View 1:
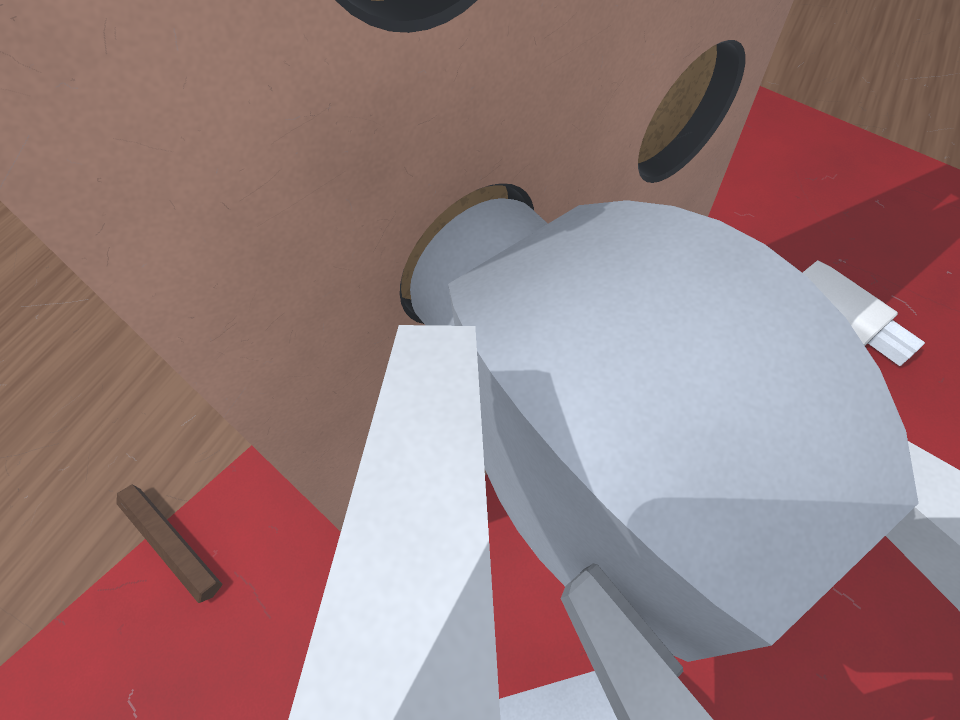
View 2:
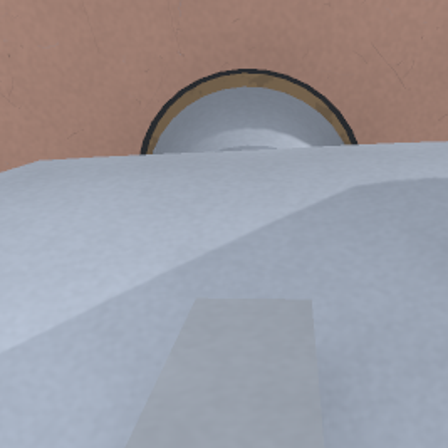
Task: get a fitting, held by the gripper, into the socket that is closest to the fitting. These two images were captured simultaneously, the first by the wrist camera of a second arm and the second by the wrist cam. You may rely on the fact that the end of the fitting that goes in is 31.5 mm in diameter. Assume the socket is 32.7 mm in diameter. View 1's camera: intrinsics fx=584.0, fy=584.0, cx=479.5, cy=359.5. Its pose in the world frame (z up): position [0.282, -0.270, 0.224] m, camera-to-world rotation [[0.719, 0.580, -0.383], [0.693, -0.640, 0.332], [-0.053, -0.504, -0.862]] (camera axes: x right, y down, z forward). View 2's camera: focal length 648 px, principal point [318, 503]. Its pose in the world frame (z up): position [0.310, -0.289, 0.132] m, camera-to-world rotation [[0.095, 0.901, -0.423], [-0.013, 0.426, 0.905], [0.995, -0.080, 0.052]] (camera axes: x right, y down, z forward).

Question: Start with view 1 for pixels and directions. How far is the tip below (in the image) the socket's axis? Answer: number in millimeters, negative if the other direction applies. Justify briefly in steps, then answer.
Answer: Tip at [472, 261], socket at [470, 259]
Gap along the axis ≈ 0.8 mm
Pushed straight in, it lands at [470, 259]
Its miss has a component of 0.5 px down in the image
Scale that way ≈ 4.9 px/mm
Offset = 0.5 / 4.9 = 0.1 mm
Final answer: 0.1
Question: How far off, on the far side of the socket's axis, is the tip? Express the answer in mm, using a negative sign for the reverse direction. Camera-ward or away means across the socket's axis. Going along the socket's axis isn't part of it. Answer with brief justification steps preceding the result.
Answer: View 1: tip at [472, 261], socket at [470, 259]
View 2: tip at [253, 194], socket at [253, 192]
Let g be the gap along the axis, d the offset away from view 1's camera, and s the offset downward in view 1
s ≈ 0.1 mm
In view 1 it looks 0.6 mm out along the axis: 0.84 g + 0.54 d = 0.6
In view 2 it looks 0.0 mm across the axis (right is positive): -0.9 d - 0.44 s = 0.0
Solving: g = 0.7 mm, d = 0.0 mm
Final answer: 0.0
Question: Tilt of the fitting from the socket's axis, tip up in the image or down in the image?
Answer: Up
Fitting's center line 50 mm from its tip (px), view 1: [645, 444]
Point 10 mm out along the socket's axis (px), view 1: [501, 288]
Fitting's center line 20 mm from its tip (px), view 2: [257, 273]
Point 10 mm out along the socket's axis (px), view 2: [256, 231]
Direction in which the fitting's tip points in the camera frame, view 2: [-0.09, -0.81, 0.57]
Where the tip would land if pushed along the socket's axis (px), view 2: [253, 191]
